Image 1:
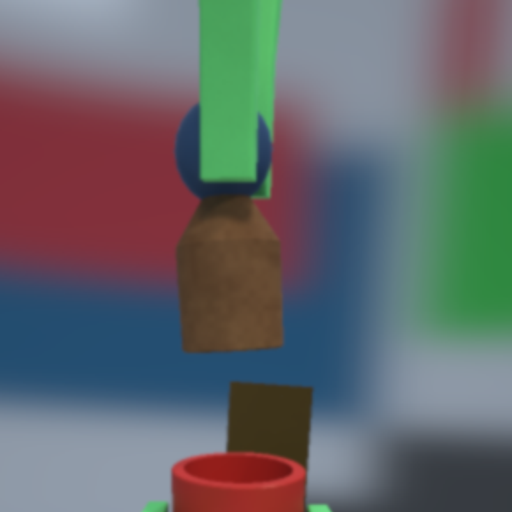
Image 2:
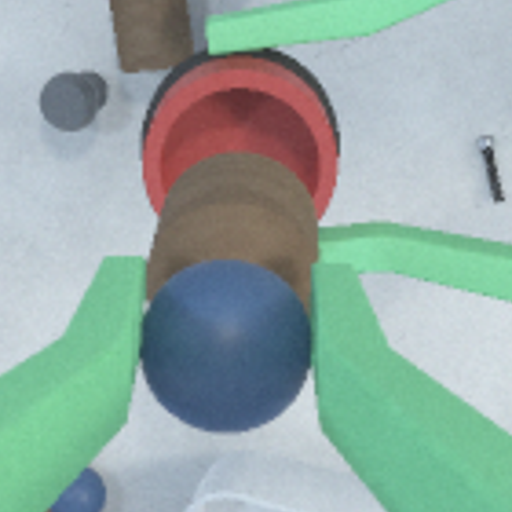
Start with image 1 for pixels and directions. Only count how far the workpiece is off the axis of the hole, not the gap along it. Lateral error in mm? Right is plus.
-2 mm

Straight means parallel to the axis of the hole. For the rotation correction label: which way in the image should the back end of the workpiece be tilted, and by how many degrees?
Right, 4°

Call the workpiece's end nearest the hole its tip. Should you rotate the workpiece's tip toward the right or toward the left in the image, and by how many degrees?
Toward the left, 4°

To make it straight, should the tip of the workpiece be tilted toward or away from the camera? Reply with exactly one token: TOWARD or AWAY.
AWAY

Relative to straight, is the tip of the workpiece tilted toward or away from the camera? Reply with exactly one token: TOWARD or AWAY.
TOWARD
